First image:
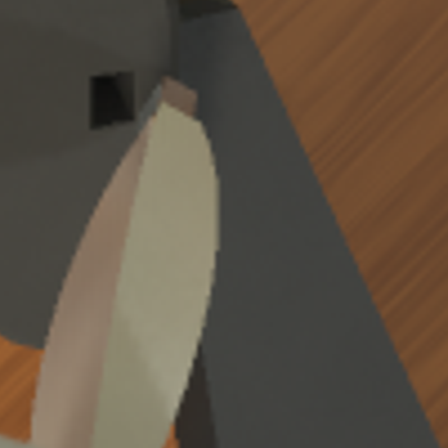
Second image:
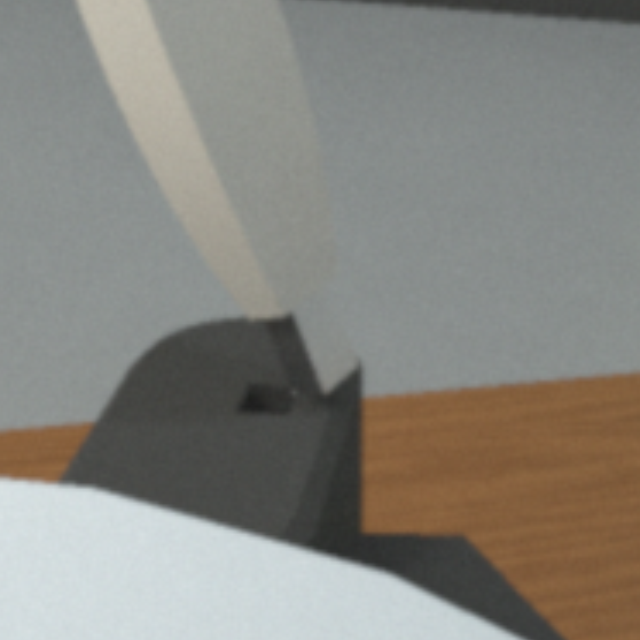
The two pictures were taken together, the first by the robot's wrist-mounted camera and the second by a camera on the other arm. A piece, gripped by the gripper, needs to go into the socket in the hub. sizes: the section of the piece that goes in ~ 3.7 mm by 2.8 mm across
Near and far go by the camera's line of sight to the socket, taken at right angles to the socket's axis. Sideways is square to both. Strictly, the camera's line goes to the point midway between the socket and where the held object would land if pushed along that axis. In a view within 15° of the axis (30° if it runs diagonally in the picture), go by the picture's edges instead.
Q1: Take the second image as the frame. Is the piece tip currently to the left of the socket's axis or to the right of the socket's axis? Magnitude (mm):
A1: Right, 3.8 mm
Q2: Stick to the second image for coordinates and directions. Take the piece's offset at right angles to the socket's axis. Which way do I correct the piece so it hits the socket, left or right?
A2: left
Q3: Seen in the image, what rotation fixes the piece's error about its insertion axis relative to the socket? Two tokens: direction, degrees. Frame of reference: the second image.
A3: anticlockwise 30
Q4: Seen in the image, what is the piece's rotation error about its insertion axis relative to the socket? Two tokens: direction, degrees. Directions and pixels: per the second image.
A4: clockwise 30
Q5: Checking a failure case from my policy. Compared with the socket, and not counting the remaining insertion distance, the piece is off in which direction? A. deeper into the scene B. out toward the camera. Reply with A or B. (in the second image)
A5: B
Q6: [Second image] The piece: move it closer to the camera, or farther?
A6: Farther
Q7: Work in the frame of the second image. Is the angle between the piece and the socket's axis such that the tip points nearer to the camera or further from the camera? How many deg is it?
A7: Nearer, 5°
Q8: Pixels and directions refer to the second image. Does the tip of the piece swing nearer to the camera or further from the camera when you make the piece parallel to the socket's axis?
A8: Further
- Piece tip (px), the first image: x=168, y=102
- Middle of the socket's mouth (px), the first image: x=113, y=99
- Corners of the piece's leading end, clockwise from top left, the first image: x=165, y=74, x=197, y=92, x=172, y=130, x=139, y=112
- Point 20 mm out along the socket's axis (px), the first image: x=187, y=245
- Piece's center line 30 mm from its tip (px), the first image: x=123, y=338
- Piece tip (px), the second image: x=327, y=380
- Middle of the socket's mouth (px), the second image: x=269, y=397
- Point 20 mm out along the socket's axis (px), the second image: x=266, y=103
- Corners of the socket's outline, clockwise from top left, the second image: x=251, y=381, x=300, y=383, x=288, y=413, x=237, y=411
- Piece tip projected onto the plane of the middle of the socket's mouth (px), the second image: x=327, y=400
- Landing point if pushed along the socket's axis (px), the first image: x=163, y=93
